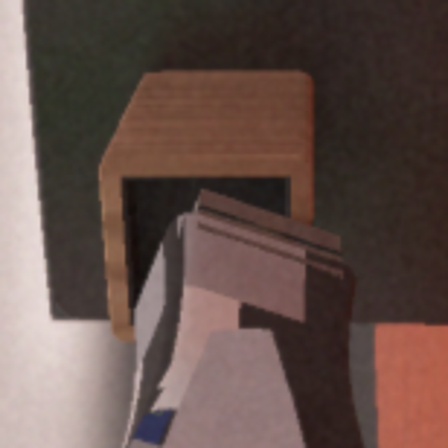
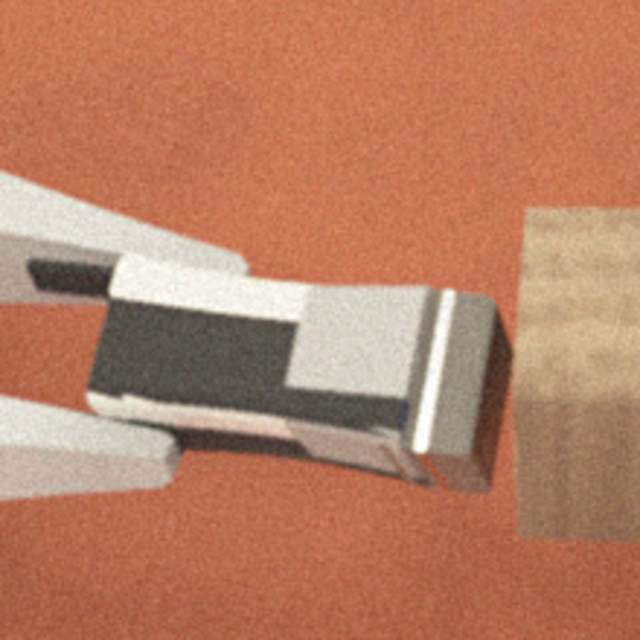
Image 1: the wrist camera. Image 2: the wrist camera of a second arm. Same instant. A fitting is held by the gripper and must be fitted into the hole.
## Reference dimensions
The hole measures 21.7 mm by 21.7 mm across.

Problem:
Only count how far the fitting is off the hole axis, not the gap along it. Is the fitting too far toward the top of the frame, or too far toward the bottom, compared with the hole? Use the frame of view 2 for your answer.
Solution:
Too far toward the bottom

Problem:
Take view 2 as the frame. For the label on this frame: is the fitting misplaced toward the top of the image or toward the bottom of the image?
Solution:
Bottom

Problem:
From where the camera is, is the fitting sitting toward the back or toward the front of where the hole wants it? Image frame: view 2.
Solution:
back

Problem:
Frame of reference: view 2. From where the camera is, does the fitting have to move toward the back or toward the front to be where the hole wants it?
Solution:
front

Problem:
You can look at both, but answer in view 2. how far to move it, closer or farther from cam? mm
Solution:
closer, 4.5 mm

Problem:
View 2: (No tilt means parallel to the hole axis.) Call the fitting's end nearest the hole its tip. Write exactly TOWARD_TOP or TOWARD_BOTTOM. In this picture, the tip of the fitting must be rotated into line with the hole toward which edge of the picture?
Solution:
TOWARD_TOP

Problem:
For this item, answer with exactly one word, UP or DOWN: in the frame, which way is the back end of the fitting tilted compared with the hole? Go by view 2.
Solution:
UP

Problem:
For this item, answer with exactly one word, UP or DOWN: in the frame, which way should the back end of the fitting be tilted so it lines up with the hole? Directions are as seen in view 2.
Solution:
DOWN

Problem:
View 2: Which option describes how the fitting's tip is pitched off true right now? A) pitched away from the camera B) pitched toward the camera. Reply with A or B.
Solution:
B
